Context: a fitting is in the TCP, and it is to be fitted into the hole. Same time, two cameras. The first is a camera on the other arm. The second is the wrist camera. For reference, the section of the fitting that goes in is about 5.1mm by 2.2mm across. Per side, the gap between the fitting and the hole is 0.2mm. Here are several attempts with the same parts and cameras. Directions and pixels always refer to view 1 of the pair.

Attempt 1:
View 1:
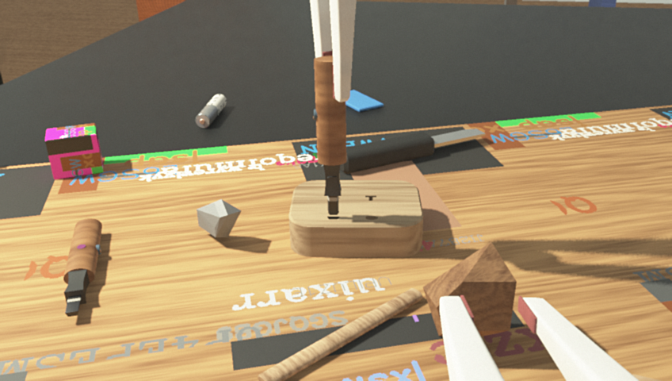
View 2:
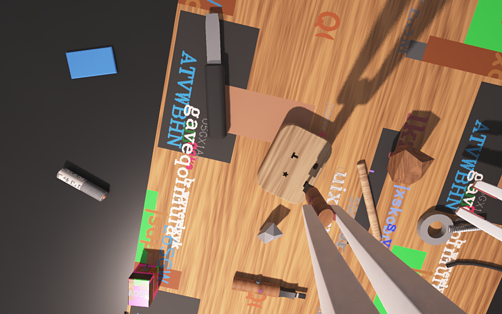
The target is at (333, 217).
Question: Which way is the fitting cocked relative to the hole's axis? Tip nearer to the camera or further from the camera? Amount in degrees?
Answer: 0°
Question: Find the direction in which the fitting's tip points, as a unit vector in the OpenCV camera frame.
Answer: [0.02, 0.89, 0.45]

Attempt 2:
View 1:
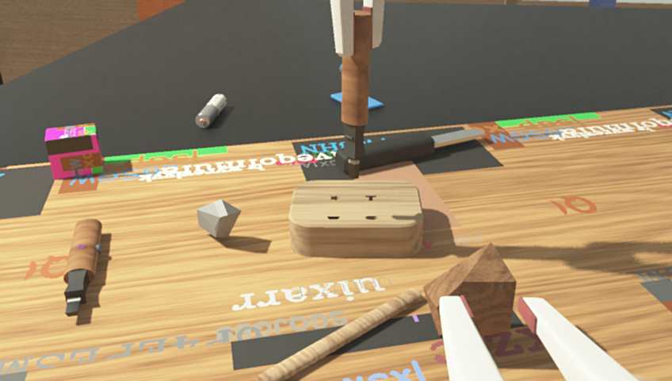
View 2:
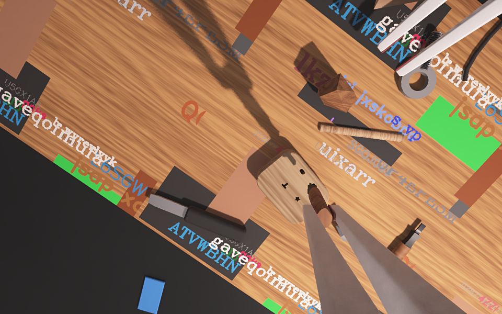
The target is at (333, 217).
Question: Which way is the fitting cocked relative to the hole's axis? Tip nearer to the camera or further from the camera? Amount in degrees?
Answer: Nearer, 1°
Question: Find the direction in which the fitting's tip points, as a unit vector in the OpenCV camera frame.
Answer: [-0.01, 0.90, 0.43]

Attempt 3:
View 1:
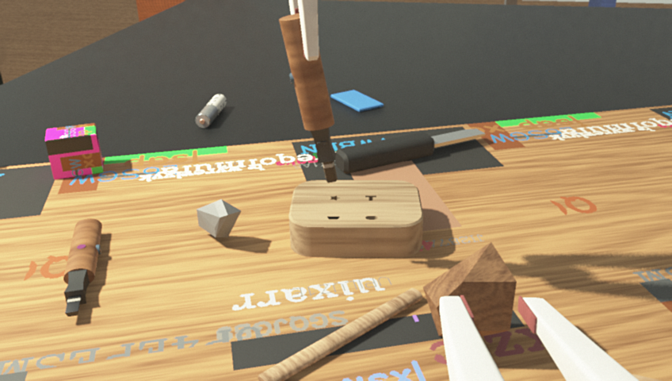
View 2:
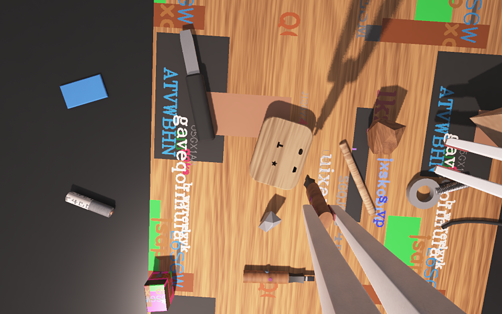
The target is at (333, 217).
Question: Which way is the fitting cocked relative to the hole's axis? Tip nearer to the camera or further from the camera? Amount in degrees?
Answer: Further, 1°
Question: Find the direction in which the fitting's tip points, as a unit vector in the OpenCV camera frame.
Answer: [0.19, 0.87, 0.46]

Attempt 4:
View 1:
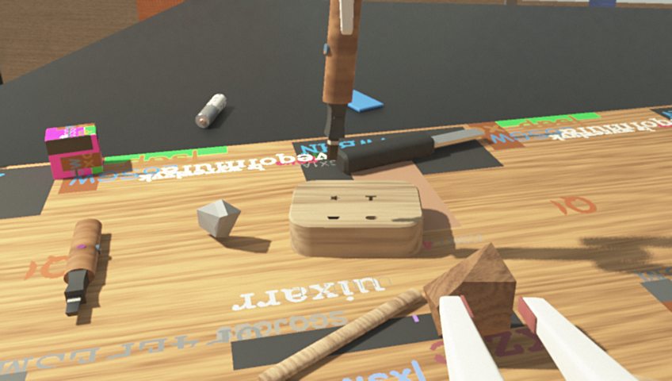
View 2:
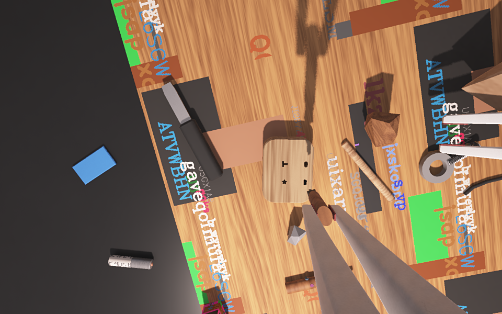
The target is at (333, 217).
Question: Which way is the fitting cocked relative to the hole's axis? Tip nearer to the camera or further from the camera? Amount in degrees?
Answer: Nearer, 3°
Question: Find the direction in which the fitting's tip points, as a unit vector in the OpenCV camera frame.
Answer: [-0.08, 0.92, 0.39]
